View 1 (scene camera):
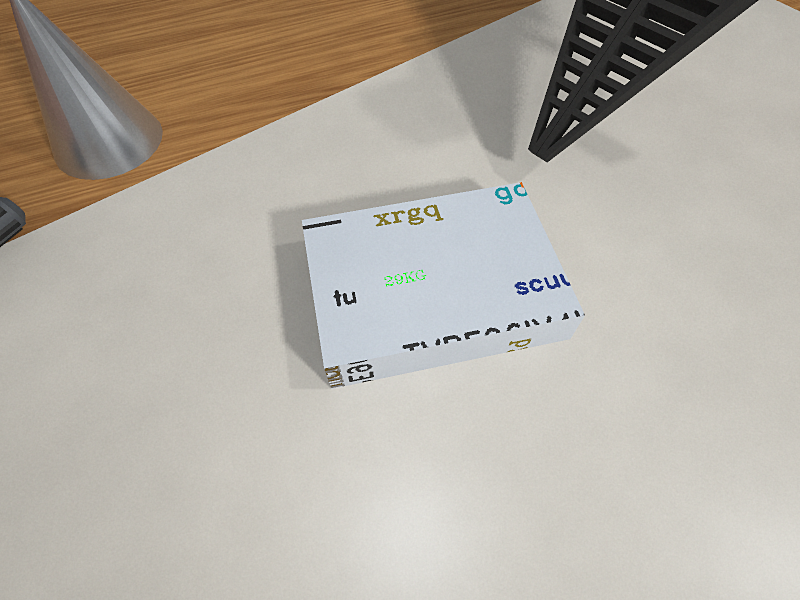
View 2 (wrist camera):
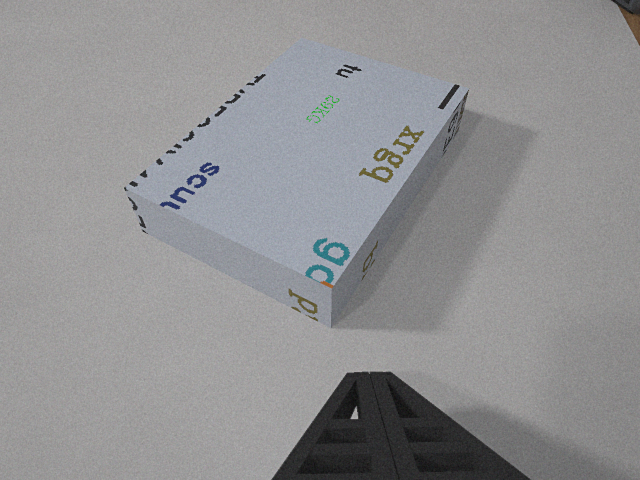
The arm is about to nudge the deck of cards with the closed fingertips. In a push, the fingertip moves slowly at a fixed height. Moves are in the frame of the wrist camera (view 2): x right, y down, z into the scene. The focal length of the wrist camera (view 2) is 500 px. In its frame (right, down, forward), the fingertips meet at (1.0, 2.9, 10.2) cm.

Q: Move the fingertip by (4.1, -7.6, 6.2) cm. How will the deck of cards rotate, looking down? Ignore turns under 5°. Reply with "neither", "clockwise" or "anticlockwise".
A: neither

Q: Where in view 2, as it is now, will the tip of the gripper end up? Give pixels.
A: (474, 98)

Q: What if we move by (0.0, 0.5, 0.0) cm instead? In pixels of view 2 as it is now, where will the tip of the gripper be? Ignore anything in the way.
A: (367, 407)
